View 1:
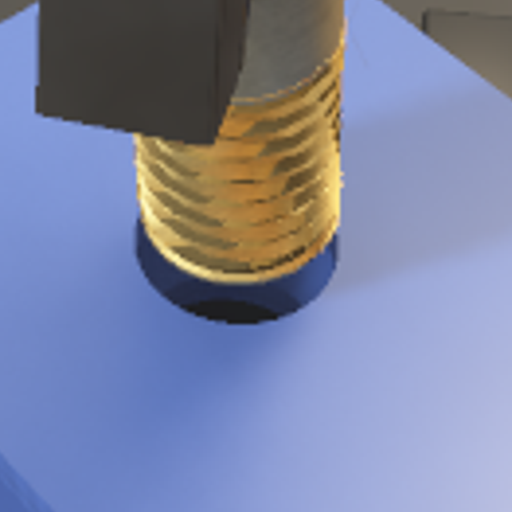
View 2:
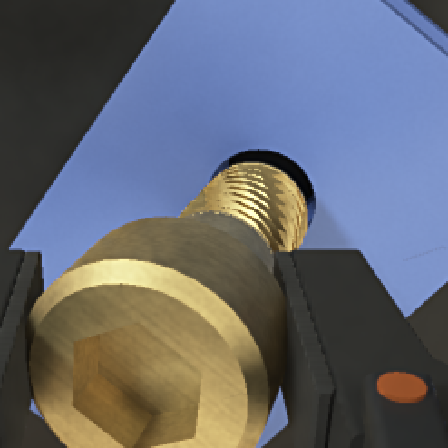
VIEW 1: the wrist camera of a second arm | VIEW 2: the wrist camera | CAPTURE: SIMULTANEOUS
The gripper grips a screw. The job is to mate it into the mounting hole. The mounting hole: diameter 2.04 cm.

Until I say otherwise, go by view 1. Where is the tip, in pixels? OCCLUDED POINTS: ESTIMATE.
x=238, y=207

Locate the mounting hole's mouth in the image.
x=236, y=241

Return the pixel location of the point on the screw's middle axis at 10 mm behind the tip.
x=237, y=143

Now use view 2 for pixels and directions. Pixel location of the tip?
x=254, y=213

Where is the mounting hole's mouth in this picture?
x=259, y=202

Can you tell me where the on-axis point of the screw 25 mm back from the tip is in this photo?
x=218, y=265

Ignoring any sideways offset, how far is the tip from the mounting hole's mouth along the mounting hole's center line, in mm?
5 mm

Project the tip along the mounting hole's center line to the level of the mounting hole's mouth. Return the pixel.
x=259, y=202

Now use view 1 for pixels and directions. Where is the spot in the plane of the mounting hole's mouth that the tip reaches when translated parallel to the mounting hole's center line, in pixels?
x=236, y=242

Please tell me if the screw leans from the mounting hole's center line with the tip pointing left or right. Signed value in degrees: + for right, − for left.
3

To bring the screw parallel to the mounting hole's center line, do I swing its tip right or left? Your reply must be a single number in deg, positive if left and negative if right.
3

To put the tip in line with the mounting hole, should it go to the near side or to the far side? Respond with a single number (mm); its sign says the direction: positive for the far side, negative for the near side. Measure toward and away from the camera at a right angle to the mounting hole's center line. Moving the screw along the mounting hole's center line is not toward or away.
0
